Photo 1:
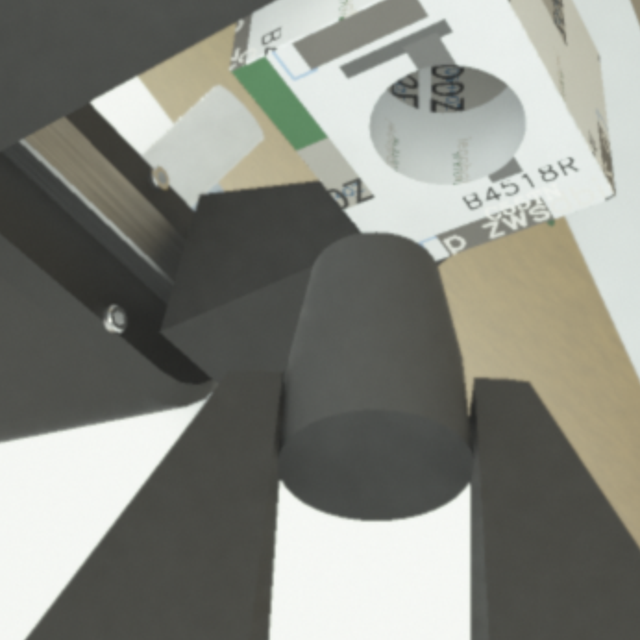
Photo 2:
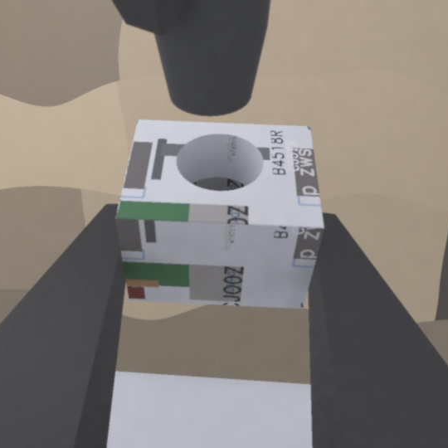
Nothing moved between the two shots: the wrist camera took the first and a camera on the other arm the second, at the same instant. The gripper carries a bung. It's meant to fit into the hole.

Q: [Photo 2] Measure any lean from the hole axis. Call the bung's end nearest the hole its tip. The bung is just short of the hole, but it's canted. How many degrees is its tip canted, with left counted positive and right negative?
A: -2°
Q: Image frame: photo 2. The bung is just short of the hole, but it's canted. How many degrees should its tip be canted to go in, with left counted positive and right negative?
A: +2°
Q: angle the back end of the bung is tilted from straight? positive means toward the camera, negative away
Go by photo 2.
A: -3°
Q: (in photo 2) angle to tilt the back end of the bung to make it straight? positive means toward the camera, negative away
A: +3°
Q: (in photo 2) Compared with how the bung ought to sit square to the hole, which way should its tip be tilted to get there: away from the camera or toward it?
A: Away from the camera
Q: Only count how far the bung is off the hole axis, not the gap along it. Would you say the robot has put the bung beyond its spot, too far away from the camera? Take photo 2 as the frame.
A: No
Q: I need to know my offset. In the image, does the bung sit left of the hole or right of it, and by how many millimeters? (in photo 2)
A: Left of it, 2.6 mm
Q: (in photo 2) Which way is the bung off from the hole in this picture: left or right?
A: left
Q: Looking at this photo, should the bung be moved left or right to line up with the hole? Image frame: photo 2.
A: It should be moved right.
